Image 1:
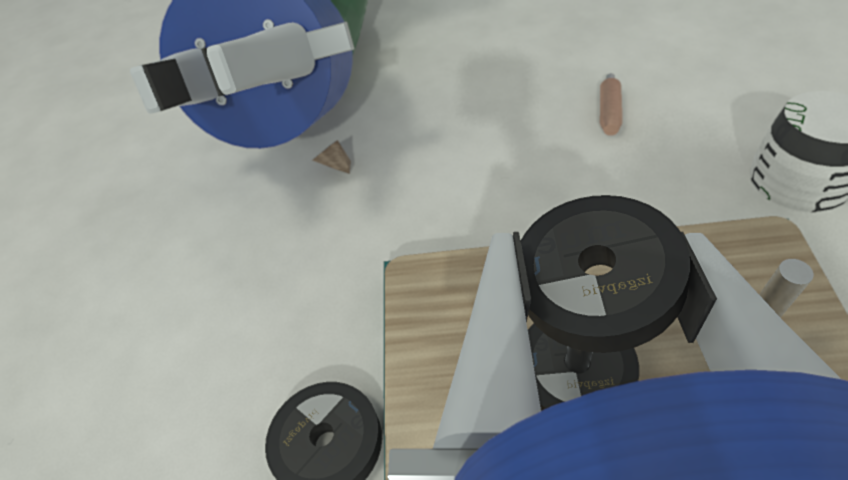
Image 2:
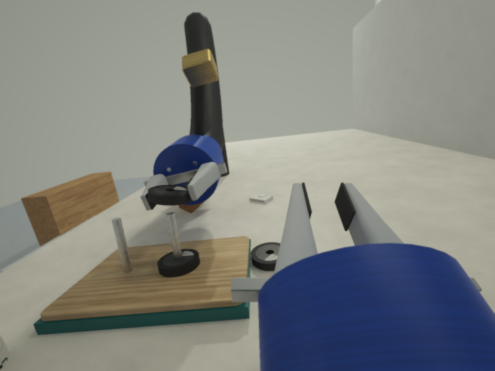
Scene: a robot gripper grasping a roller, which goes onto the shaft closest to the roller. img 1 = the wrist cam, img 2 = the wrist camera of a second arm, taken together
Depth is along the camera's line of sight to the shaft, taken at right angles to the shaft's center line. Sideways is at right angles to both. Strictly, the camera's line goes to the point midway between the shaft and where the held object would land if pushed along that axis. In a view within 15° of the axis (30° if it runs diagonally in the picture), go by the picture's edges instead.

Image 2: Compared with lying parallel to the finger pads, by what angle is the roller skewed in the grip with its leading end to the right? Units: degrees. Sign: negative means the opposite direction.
-18

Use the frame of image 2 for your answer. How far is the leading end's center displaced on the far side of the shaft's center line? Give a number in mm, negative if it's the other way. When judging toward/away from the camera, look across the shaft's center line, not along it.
+3.8

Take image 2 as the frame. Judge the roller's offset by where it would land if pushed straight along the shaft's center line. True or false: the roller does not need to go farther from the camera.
True

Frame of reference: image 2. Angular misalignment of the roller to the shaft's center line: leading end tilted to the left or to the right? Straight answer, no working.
left

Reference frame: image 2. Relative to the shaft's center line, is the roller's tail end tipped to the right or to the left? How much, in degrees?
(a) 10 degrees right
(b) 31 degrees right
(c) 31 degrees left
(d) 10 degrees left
a

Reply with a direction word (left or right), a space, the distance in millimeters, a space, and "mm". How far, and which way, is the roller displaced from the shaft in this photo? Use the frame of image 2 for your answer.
right 2.9 mm

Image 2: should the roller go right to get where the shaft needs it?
no

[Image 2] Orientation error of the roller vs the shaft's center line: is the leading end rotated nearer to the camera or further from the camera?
further

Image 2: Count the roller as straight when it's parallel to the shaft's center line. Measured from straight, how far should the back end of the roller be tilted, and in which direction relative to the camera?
6°, away from the camera
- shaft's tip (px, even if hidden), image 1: [594, 291]
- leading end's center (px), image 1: [600, 279]
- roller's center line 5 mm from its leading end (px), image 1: [598, 269]
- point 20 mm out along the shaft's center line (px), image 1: [603, 253]
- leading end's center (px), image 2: [170, 198]
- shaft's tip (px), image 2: [170, 213]
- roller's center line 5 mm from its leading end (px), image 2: [170, 194]
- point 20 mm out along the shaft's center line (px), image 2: [166, 194]
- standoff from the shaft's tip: 14.2 mm
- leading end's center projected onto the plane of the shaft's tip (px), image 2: [172, 212]
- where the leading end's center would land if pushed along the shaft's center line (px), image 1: [593, 305]
